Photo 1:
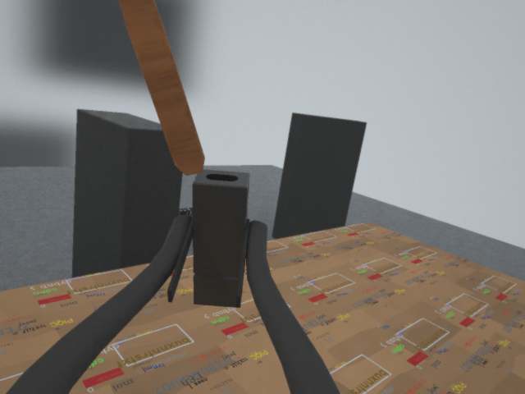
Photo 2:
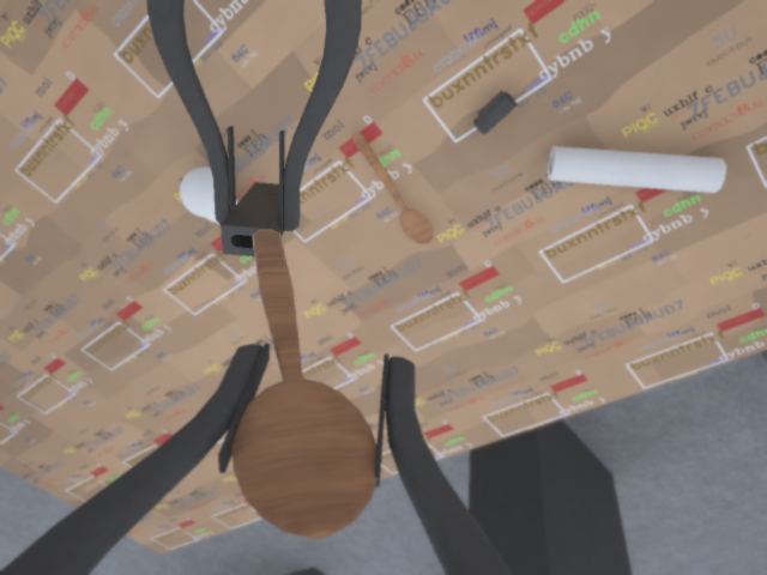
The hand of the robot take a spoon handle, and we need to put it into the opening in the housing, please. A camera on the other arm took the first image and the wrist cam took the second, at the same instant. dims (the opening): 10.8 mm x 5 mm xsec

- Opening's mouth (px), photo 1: (222, 177)
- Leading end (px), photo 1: (193, 173)
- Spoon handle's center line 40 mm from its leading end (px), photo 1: (149, 40)
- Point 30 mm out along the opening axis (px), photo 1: (224, 86)
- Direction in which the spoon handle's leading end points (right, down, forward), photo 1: [0.23, 0.88, 0.43]
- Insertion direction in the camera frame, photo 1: [-0.07, 0.89, 0.45]
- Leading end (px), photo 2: (265, 232)
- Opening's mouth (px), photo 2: (245, 241)
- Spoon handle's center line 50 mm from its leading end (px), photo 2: (278, 302)
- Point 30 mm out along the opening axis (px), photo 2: (220, 278)
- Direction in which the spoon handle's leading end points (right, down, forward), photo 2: [-0.25, -0.47, 0.84]
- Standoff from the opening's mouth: 3.5 mm
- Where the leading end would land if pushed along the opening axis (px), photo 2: (267, 228)
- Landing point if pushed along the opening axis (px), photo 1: (194, 182)
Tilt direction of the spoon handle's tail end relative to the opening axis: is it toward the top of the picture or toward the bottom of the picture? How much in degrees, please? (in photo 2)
Down, 2 deg
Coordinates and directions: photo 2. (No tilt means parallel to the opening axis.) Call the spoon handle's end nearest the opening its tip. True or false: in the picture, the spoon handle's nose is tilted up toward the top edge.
True
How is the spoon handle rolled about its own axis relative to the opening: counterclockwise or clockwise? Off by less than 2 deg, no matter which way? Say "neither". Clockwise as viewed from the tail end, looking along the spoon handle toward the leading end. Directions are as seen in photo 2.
neither
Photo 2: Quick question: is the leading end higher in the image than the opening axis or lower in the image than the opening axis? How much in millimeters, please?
Higher, 5.2 mm
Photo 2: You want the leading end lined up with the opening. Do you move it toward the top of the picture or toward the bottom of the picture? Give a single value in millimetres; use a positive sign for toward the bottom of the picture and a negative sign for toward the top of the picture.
+5.2
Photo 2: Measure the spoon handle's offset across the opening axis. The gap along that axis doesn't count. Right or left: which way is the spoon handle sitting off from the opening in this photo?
right
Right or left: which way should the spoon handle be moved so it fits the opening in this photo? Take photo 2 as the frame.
left
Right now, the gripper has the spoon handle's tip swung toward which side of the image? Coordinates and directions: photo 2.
Left
